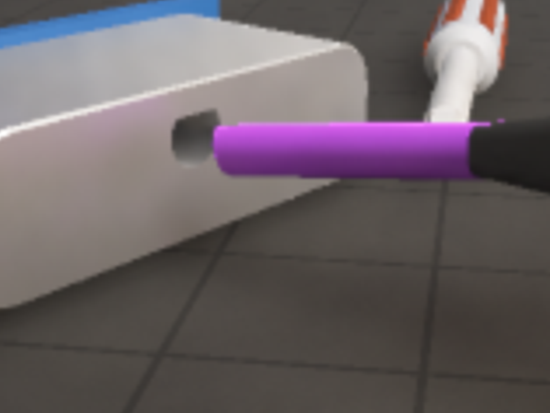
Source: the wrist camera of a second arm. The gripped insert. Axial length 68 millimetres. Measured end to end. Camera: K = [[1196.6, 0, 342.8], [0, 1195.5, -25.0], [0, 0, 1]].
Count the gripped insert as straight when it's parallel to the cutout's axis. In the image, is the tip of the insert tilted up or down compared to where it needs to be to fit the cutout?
down
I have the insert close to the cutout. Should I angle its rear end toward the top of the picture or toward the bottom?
Bottom
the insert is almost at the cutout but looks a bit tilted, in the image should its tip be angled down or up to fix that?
its tip should be angled up.
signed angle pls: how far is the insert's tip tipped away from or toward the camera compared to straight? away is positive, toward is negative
-4°
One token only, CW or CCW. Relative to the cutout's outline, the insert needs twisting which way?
CCW
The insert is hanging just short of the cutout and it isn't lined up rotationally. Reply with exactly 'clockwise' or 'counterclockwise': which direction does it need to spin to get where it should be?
counterclockwise
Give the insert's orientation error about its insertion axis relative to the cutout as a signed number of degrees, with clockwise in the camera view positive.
10°
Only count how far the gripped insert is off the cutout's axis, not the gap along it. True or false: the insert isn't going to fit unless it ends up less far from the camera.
False
